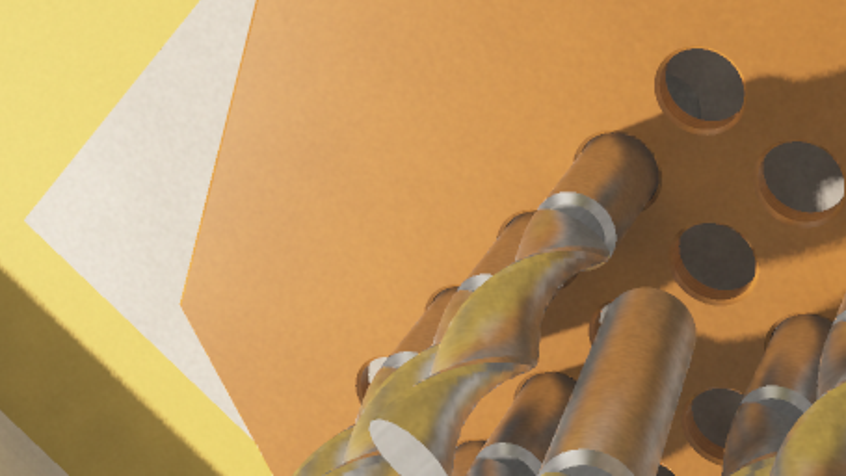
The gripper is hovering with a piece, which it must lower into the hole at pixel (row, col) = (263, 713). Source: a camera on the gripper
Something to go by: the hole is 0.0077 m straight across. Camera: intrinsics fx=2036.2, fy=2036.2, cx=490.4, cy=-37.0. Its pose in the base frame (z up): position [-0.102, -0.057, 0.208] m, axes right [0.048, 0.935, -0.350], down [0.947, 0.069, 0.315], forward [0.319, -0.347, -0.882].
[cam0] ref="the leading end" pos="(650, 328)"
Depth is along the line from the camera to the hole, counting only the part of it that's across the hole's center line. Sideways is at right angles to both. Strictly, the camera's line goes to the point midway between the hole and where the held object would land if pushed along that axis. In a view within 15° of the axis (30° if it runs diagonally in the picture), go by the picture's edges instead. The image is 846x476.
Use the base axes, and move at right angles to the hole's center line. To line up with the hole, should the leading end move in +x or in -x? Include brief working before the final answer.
Move right ≈ 1.8 mm, along [0.46, 0.89, 0.00]
Move away from the camera ≈ 6.4 mm, along [0.89, -0.46, 0.00]
x: 1.8 × 0.46 + 6.4 × 0.89 = 6.5 mm
Final answer: +x
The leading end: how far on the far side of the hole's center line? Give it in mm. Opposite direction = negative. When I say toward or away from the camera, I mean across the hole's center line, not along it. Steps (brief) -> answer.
Leading end at (650, 328), hole at (713, 263)
Gap along the axis ≈ 24.2 mm
Pushed straight in, it lands at (726, 200)
Its miss has a component of 61.3 px toward the camera
Scale that way ≈ 9.63 px/mm
Offset = 61.3 / 9.63 = 6.4 mm
Final answer: -6.4
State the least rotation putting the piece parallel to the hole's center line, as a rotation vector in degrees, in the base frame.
[8, 6, 0]
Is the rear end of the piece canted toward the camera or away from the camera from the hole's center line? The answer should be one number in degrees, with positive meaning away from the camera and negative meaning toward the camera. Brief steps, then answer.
Leading end at (650, 328)
20 mm back along its center line: (609, 442)
If it were straight, that would be at (570, 462)
The difference has a component of 35.1 px toward the camera
At about 11.6 px/mm, that's 35.1 / 11.6 = 3.0 mm
Its rear end leans asin(3.0 / 20) = 9° that way, so its leading end points away from the camera
Final answer: -9
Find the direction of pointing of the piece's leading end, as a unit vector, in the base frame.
[0.10, -0.14, -0.99]
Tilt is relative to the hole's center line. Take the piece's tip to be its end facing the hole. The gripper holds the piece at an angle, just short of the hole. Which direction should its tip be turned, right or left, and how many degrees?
Right, 5 degrees
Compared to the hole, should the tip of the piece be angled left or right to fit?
Right.
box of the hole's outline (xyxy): [672, 224, 754, 302]
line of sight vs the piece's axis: 25°
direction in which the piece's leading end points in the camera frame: [0.22, -0.23, 0.95]
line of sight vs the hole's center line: 31°
